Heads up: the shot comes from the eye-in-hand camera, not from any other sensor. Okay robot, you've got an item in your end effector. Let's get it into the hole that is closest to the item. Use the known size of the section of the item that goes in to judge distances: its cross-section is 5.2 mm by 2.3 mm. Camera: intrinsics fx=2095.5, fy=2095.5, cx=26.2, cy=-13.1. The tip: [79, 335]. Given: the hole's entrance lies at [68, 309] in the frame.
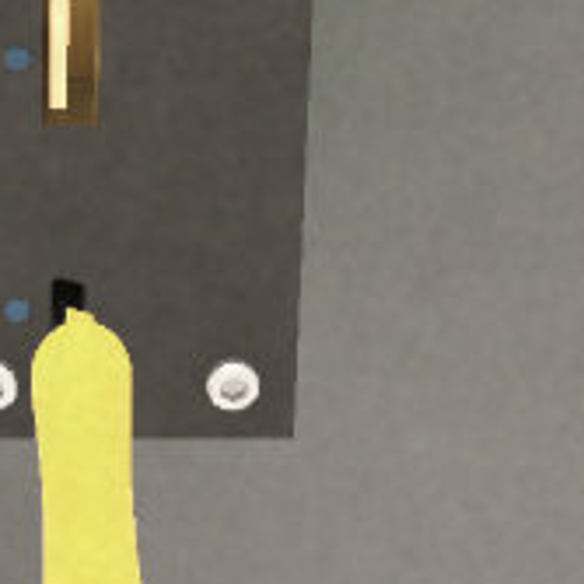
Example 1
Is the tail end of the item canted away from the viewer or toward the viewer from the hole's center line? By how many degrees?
0°
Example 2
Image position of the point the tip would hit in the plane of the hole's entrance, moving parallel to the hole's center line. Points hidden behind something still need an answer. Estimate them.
[77, 305]
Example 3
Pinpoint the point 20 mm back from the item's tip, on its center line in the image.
[85, 462]
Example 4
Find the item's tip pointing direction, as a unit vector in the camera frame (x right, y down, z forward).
[0.00, -0.31, 0.95]
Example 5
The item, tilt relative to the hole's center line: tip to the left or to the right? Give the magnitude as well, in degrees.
0°
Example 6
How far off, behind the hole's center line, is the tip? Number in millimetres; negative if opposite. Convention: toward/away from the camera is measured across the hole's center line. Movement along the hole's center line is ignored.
0
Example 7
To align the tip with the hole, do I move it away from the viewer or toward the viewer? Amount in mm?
0 mm
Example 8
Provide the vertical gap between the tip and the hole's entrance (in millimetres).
6
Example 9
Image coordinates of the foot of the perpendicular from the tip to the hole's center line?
[69, 339]
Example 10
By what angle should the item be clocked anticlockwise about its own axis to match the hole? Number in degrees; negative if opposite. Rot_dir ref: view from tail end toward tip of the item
1
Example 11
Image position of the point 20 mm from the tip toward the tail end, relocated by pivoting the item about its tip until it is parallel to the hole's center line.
[85, 462]
